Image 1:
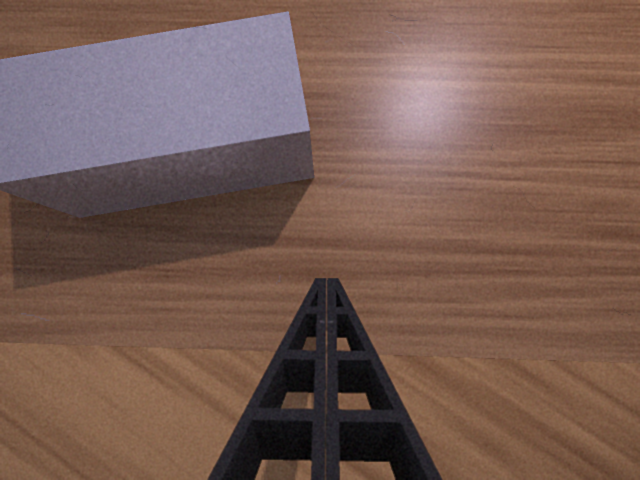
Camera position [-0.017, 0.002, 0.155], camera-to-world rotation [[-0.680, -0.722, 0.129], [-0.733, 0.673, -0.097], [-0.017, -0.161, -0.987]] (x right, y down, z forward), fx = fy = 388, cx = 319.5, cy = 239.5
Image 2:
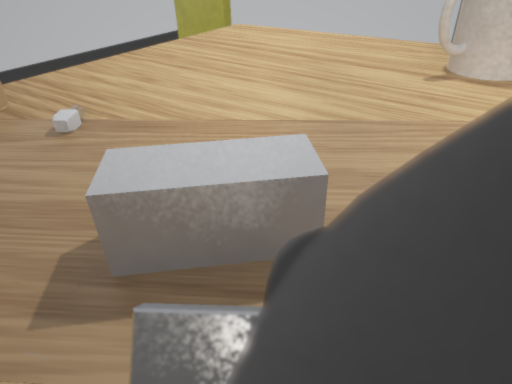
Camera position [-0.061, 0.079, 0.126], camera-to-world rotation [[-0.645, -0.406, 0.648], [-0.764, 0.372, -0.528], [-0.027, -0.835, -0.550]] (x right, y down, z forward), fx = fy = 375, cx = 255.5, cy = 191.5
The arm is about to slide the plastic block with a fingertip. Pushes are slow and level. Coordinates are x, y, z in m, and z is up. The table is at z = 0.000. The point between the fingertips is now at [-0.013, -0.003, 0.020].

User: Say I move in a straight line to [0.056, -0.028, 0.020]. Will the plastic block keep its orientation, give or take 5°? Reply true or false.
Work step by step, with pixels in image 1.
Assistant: The push goes from [326, 285] to [250, 104].
In image 1, it goes mostly up.
The center of mass is at [170, 127]. Projected to the push's height, it's at [173, 130].
The push's line passes right of the center of mass.
Pushing up, right of the center of mass, turns it counterclockwise.
Answer: false
